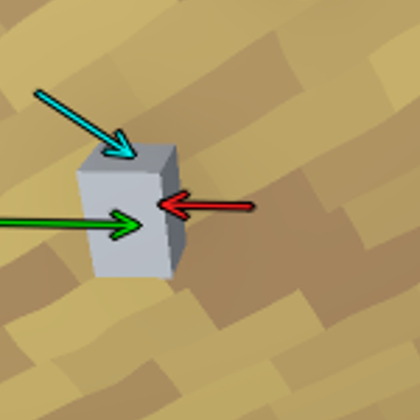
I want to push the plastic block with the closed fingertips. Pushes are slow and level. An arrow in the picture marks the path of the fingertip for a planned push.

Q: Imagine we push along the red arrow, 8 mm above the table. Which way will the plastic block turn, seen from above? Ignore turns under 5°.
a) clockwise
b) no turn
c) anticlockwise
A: b
